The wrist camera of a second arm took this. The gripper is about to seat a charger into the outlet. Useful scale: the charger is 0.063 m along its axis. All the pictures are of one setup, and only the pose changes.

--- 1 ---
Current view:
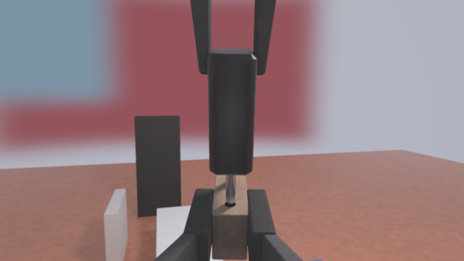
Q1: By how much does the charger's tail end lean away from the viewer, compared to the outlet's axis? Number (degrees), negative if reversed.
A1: 0
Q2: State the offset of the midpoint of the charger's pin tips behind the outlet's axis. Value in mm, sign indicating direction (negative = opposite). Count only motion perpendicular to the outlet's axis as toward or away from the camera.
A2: 0
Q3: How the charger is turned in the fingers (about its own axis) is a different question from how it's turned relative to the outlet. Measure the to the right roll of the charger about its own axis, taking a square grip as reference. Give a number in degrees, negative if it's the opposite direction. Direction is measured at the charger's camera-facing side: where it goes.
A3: 0
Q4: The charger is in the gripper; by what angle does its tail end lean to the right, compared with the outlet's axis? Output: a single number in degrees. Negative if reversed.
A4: 0
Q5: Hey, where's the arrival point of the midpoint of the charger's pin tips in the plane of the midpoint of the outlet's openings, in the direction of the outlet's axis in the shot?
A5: x=230, y=192

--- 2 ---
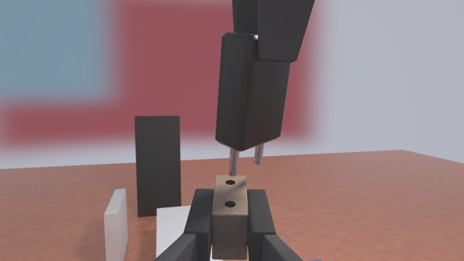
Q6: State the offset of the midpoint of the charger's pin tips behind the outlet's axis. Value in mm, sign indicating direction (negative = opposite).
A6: 10
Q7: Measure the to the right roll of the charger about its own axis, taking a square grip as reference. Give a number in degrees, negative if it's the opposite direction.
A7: 31
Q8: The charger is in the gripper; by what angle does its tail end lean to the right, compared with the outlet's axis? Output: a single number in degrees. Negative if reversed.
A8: 4
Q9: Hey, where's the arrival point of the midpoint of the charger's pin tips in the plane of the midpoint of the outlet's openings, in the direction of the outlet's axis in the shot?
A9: x=245, y=181

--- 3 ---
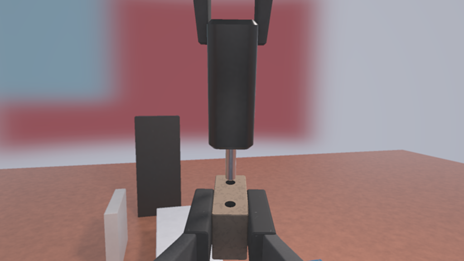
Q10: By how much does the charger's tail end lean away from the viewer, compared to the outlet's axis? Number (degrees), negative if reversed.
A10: 0
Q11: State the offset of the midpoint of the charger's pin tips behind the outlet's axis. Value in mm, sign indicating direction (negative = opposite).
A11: 0
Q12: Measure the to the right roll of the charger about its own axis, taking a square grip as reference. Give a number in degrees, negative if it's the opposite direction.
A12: 0
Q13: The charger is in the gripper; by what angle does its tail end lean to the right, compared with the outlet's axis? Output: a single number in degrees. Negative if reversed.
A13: 0
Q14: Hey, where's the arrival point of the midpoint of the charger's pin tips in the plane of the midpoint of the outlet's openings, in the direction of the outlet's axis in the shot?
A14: x=230, y=192

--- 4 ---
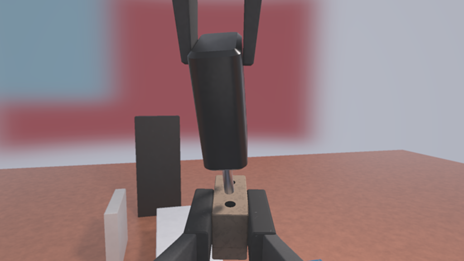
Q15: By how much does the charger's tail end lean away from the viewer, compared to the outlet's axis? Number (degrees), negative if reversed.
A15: -10
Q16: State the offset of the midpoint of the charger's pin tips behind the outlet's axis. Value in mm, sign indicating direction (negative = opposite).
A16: 2
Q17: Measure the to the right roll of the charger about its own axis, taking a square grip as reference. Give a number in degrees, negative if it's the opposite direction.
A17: 0
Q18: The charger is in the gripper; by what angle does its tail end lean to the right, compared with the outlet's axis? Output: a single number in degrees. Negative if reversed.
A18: -5
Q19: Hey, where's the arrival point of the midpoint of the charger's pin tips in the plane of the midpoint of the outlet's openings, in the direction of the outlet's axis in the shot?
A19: x=230, y=190

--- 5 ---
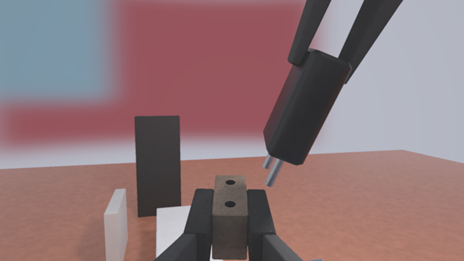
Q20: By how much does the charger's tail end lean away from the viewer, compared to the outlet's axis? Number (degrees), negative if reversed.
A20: 2
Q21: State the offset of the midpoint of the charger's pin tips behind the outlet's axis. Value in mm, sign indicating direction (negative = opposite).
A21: 12
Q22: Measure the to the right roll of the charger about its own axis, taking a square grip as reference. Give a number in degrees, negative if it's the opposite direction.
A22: 0
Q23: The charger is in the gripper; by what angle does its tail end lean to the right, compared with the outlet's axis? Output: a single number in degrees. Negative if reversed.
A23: 20
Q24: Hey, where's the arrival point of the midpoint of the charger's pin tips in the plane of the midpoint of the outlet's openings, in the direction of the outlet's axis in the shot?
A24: x=266, y=181

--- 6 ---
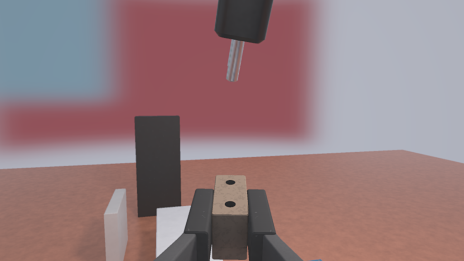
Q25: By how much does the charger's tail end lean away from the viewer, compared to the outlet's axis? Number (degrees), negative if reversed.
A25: -7
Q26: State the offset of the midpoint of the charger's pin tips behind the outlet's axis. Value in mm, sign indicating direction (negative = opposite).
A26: 0
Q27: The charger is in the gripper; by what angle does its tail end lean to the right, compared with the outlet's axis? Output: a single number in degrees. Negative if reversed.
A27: 9
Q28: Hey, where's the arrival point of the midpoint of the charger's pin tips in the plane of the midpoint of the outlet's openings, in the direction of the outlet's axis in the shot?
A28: x=230, y=192

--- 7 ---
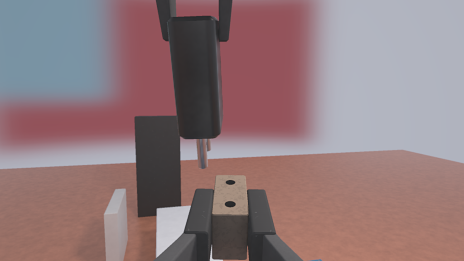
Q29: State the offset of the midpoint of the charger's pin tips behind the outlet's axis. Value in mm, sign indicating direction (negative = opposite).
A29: 9
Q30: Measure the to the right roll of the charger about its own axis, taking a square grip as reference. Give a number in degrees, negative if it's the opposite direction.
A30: -3
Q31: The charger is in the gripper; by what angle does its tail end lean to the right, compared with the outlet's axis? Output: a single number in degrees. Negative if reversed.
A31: -3
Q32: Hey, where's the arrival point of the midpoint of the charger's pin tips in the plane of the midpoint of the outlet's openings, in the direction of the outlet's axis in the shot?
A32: x=205, y=183

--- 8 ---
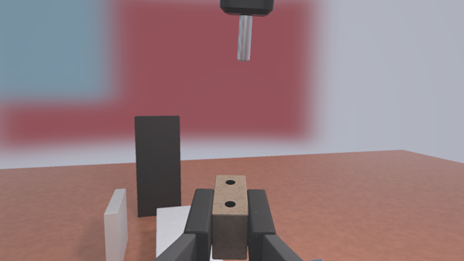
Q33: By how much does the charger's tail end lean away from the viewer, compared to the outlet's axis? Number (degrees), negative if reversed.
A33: 0
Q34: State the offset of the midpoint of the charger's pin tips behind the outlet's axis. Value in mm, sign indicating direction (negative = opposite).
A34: -3
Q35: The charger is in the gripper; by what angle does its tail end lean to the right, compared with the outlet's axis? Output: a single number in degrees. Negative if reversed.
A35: 2
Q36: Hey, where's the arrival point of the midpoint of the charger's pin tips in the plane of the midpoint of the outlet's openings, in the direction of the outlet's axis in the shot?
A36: x=240, y=196
